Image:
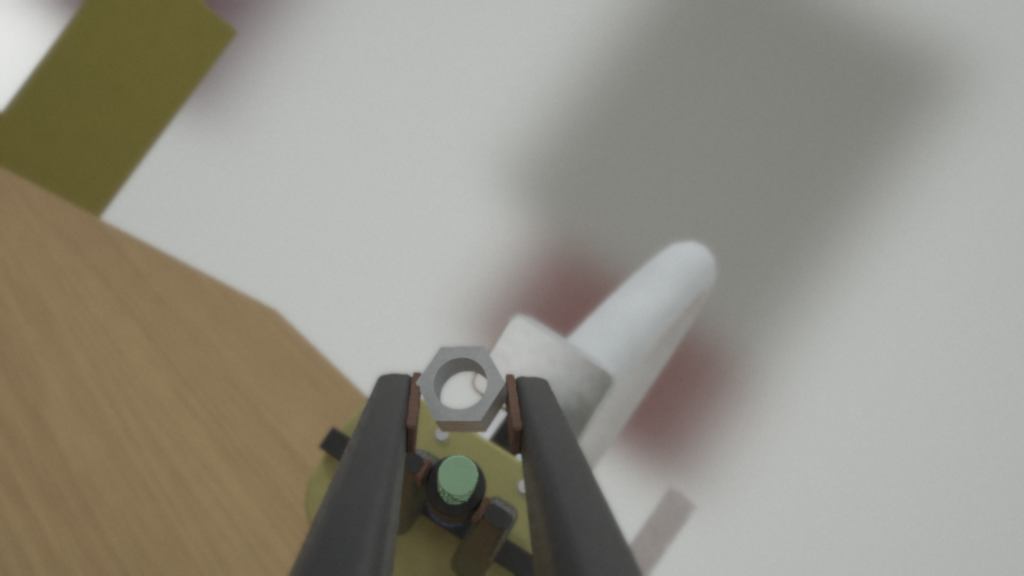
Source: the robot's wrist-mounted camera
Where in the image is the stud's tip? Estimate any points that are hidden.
(457, 475)

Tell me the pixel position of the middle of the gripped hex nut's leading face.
(466, 396)

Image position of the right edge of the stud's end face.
(477, 475)

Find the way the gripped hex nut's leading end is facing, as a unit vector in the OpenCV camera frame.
[0.10, 0.44, 0.89]

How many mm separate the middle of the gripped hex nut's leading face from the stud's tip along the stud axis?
Hard to tell when looking along the axis: about 13 to 30 mm. A side view would settle it.

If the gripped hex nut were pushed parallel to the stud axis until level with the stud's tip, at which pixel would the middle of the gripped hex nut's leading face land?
(462, 418)

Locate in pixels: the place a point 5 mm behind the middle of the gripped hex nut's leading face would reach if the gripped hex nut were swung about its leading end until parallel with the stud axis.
(467, 390)

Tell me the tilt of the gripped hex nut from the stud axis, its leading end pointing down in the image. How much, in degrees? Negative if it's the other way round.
+7.5

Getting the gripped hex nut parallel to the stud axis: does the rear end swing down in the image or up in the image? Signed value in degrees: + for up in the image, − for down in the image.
-7.5

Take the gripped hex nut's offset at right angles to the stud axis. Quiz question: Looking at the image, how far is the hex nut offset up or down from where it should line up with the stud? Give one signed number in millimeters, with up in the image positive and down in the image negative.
+11.0 mm

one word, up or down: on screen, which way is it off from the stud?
up

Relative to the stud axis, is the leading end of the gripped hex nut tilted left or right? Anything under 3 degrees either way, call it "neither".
right

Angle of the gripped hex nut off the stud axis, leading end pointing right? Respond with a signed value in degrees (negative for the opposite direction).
+10.6
